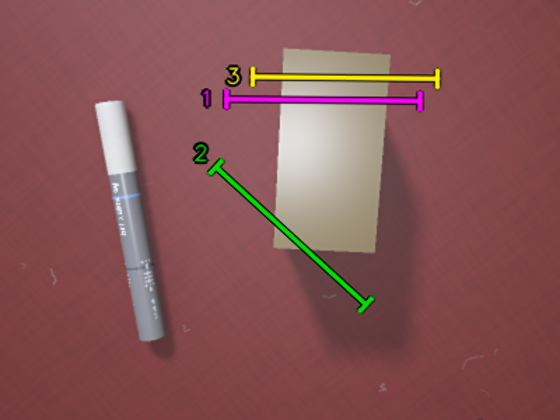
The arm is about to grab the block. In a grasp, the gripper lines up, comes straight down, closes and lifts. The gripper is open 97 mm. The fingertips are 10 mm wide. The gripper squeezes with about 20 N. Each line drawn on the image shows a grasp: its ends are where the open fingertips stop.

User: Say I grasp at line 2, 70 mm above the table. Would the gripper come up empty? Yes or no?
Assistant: Yes
